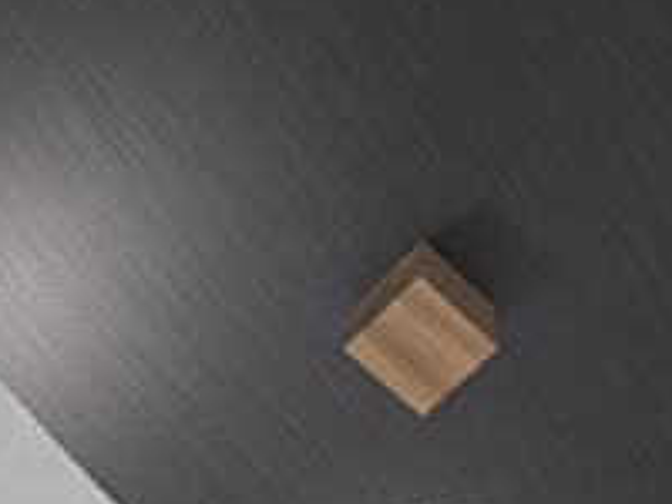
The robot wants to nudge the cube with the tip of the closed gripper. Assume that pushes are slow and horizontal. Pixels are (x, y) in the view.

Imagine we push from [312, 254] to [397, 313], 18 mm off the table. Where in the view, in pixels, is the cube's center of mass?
[422, 326]

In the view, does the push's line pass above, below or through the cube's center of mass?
Through it

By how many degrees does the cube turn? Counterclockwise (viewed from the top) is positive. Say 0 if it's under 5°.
0
